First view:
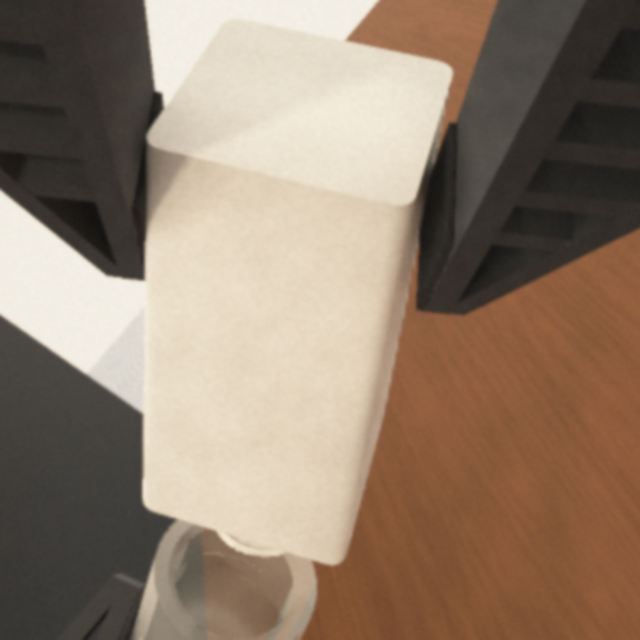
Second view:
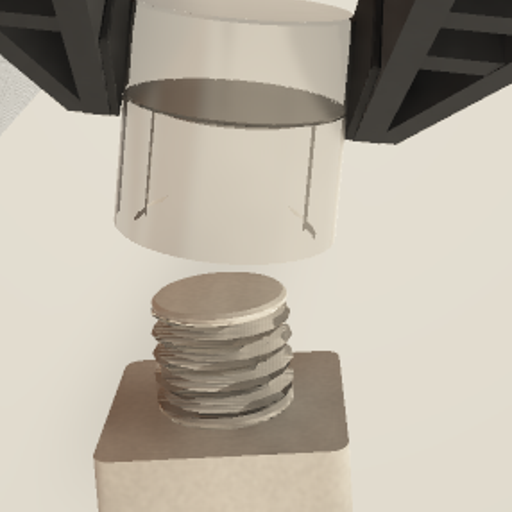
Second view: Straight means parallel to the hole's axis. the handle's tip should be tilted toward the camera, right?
yes
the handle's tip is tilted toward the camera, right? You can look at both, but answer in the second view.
no
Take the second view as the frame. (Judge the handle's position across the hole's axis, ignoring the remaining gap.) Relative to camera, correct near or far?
Near
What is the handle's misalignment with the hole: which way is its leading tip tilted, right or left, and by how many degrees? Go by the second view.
Left, 9 degrees
